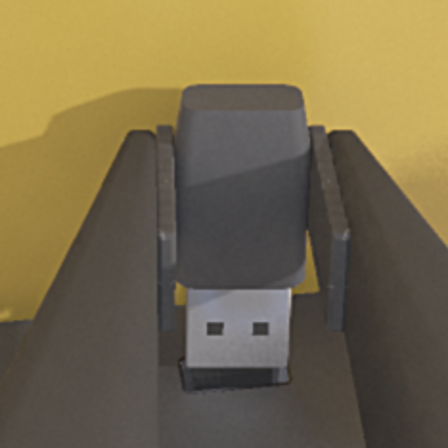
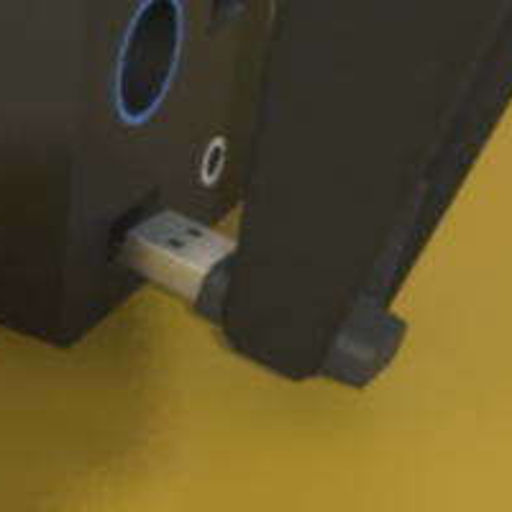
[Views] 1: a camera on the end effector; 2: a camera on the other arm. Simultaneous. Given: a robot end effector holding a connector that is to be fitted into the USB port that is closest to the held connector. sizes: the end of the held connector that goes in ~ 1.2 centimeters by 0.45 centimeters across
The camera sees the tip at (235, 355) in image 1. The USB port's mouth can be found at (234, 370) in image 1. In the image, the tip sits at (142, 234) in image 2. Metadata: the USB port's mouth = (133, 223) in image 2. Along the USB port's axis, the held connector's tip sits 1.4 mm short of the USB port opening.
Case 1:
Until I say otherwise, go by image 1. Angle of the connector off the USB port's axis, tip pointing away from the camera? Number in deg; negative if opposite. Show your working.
Tip at (235, 355)
30 mm back along its center line: (241, 137)
If it were straight, that would be at (247, 162)
The difference has a component of 26.6 px away from the camera
At about 5.86 px/mm, that's 26.6 / 5.86 = 4.5 mm
Its back end leans asin(4.5 / 30) = 9° that way, so its tip points toward the camera
=> -9
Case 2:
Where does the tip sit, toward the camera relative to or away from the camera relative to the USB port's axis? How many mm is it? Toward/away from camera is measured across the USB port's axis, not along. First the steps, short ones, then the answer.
Image 1: tip at (235, 355), USB port at (234, 370)
Image 2: tip at (142, 234), USB port at (133, 223)
Let g be the gap along the axis, d the offset away from image 1's camera, and s the offset to the right in image 1
s ≈ 0.0 mm
In image 1 it looks 1.7 mm out along the axis: 0.66 g + 0.75 d = 1.7
In image 2 it looks 1.0 mm across the axis (down is positive): 0.96 d + 0.29 s = 1.0
Solving: g = 1.4 mm, d = 1.0 mm
=> 1.0 mm away
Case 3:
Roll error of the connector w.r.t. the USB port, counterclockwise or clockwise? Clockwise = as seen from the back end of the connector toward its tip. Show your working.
Across its tip, its midline runs from (185, 355) to (285, 355)
Matched to the USB port, that would run from (186, 360) to (284, 351)
So it's rolled about 8° clockwise
=> clockwise
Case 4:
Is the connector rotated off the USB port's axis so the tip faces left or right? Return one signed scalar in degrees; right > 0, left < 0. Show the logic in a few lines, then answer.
Tip at (235, 355)
30 mm back along its center line: (241, 137)
If it were straight, that would be at (247, 162)
The difference has a component of 6.8 px left
At about 9.13 px/mm, that's 6.8 / 9.13 = 0.7 mm
Its back end leans asin(0.7 / 30) = 1° that way, so its tip points right
=> 1
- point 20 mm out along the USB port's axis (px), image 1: (242, 246)
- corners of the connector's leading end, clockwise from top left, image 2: (125, 231), (167, 207), (157, 237), (115, 262)
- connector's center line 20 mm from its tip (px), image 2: (278, 302)
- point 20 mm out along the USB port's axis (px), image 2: (274, 269)
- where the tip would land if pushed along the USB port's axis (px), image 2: (132, 231)
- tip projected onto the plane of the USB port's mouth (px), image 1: (235, 364)
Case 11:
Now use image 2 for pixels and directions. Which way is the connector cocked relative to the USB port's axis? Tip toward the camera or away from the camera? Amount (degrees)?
4° toward
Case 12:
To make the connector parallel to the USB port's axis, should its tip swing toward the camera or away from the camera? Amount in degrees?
4° away
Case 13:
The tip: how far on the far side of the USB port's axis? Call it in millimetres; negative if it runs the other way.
0.3
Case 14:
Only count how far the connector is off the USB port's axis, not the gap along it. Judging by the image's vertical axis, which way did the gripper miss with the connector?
Down
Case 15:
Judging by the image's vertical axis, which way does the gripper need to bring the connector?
Up
